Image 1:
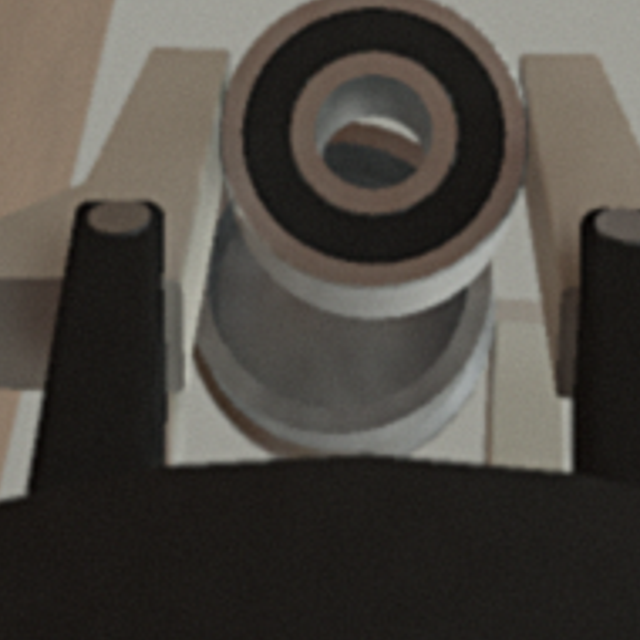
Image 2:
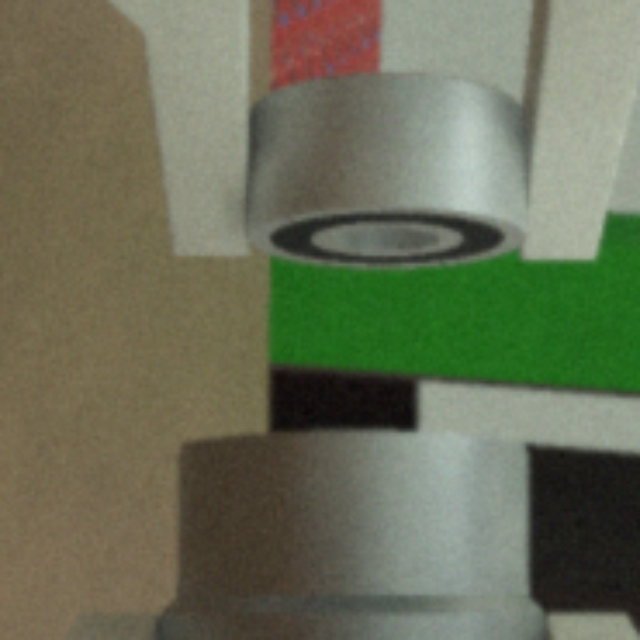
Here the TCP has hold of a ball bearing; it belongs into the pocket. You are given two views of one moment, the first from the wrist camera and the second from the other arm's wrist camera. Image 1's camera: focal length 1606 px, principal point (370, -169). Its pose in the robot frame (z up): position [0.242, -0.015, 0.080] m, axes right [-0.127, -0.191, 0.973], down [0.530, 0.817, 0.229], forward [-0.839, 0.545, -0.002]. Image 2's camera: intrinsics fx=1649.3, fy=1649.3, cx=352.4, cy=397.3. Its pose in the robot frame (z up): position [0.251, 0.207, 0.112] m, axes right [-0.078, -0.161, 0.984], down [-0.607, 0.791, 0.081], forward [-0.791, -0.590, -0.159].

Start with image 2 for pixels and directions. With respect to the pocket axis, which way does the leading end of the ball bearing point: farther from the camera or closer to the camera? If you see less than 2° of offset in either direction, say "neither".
neither

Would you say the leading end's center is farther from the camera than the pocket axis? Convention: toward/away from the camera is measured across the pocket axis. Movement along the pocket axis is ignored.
Yes

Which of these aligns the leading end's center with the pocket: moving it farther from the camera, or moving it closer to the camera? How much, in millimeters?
Closer, 5.2 mm
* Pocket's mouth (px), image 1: (337, 270)
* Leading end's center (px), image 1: (373, 170)
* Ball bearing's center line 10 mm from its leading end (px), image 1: (373, 140)
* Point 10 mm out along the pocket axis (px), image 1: (336, 249)
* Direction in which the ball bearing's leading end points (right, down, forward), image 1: [0.00, 0.46, 0.89]
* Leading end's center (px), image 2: (387, 239)
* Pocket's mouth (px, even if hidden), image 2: (352, 449)
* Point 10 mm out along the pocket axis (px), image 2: (352, 345)
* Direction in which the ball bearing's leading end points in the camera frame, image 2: [0.00, 0.99, -0.12]
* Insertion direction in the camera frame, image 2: [0.00, 0.99, -0.12]
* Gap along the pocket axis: 21.6 mm
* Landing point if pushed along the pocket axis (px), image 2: (387, 454)
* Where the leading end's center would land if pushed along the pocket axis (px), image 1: (372, 223)
